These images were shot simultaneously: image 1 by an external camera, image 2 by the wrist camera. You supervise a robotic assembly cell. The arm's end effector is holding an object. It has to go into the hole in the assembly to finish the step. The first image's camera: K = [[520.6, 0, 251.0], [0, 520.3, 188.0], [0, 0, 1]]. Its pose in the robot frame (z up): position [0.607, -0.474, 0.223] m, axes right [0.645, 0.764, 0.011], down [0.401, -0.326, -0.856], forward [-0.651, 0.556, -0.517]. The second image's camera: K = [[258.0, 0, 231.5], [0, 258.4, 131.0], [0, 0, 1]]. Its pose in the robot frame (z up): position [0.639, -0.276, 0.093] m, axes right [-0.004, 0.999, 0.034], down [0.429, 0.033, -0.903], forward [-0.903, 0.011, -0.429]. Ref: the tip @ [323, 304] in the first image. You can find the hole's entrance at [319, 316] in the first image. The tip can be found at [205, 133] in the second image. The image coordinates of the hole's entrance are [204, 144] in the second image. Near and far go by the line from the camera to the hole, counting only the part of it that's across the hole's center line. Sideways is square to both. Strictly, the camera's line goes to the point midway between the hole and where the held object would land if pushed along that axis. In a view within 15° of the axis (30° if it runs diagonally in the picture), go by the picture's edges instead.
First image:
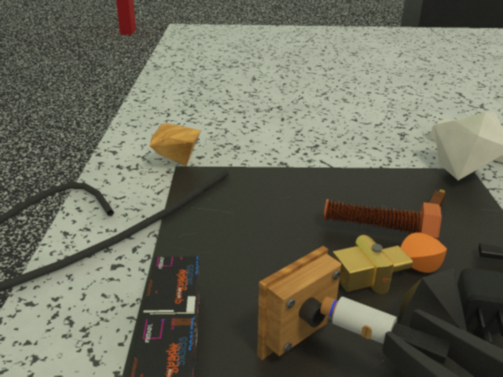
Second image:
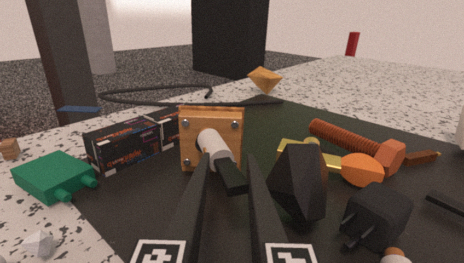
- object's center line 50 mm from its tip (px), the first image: [408, 337]
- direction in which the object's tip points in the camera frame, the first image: [-0.87, -0.27, 0.42]
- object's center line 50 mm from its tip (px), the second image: [226, 169]
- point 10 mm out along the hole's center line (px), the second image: [203, 151]
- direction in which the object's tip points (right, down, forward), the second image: [-0.34, -0.42, 0.84]
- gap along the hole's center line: 0.18 cm
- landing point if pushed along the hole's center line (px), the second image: [205, 132]
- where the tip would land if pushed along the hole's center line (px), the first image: [321, 303]
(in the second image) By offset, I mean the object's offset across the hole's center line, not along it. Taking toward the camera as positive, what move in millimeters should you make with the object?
-10.4 mm
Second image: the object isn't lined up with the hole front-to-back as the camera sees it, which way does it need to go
back, away from the camera
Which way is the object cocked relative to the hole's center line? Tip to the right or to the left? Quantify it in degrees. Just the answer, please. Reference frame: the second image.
left, 20°
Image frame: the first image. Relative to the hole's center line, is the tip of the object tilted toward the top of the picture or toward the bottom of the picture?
down
